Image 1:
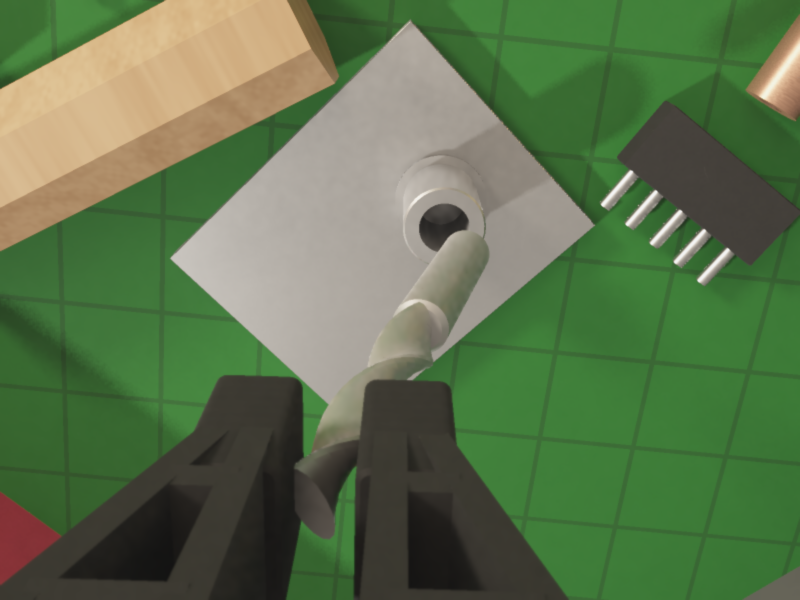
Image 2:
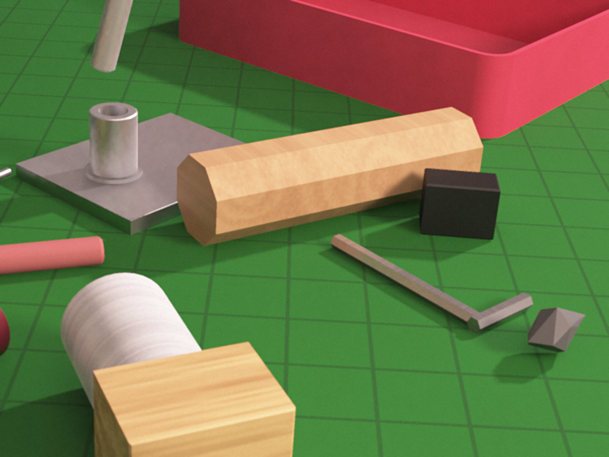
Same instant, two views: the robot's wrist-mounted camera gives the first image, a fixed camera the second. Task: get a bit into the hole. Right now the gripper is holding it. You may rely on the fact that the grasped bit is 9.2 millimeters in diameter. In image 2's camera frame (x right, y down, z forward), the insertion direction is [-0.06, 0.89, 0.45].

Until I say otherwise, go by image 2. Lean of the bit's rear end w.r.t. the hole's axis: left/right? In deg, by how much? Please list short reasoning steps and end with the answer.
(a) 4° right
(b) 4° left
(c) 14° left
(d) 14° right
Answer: Leading end at (102, 68)
20 mm back along its center line: (115, 16)
If it were straight, that would be at (101, 14)
The difference has a component of 13.8 px right
At about 2.83 px/mm, that's 13.8 / 2.83 = 4.9 mm
Its rear end leans asin(4.9 / 20) = 14° that way, so its leading end points left
Final answer: d
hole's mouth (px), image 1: (444, 228)
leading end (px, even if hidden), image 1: (467, 251)
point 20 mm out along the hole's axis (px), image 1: (448, 257)
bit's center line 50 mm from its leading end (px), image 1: (403, 353)
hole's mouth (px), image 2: (113, 110)
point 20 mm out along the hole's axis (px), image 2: (112, 59)
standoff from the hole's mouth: 16.6 mm
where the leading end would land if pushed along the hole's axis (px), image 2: (102, 110)
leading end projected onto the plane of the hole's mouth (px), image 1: (462, 228)

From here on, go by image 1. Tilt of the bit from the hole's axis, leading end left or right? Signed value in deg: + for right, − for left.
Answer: +14
